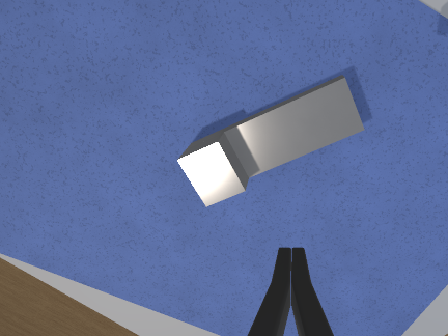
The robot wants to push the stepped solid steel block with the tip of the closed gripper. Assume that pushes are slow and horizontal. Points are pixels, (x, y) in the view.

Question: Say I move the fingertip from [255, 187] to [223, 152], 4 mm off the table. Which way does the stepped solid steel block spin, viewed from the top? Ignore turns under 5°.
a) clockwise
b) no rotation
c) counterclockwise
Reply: a
